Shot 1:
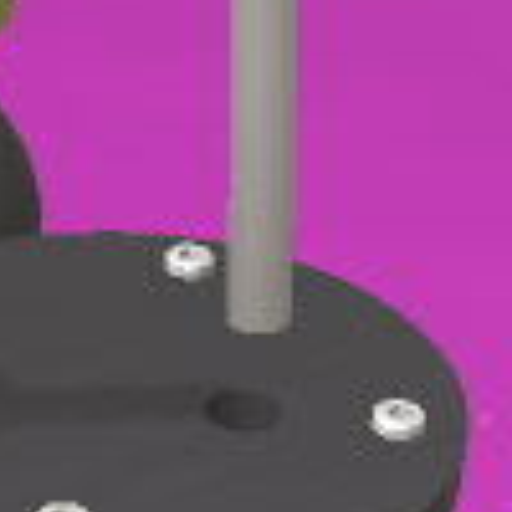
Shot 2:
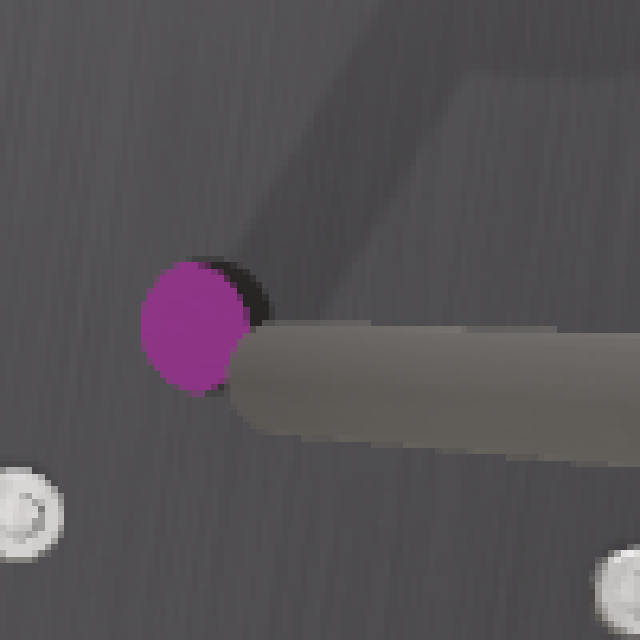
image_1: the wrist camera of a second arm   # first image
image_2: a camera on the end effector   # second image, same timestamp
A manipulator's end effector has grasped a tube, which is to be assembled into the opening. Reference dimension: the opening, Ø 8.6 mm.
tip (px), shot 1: (258, 321)
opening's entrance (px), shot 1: (242, 411)
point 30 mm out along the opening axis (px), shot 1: (265, 158)
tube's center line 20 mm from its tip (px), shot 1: (262, 143)
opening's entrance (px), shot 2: (207, 326)
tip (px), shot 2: (279, 378)
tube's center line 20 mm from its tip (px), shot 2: (413, 386)
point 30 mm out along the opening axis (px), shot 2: (339, 313)
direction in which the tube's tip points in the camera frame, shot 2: [-0.48, -0.04, 0.87]
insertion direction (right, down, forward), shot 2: [-0.37, 0.00, 0.93]
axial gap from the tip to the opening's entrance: 9.0 mm
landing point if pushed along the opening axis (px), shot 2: (242, 379)
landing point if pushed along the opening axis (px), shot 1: (251, 393)
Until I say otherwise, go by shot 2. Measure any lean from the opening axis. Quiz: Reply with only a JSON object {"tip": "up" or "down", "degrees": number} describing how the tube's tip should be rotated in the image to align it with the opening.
{"tip": "down", "degrees": 2}
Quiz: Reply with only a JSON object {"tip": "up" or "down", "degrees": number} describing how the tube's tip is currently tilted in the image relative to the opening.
{"tip": "up", "degrees": 2}
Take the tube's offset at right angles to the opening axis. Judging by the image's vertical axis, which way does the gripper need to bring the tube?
Up
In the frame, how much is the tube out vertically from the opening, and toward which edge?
3.3 mm, toward the bottom edge
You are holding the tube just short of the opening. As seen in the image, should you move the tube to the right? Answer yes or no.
No
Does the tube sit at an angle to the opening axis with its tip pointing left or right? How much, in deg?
left, 7°
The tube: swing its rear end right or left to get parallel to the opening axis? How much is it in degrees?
left, 7°
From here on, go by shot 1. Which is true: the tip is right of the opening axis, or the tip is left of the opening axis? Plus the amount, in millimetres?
right, 0.8 mm
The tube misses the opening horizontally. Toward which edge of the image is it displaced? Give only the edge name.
right
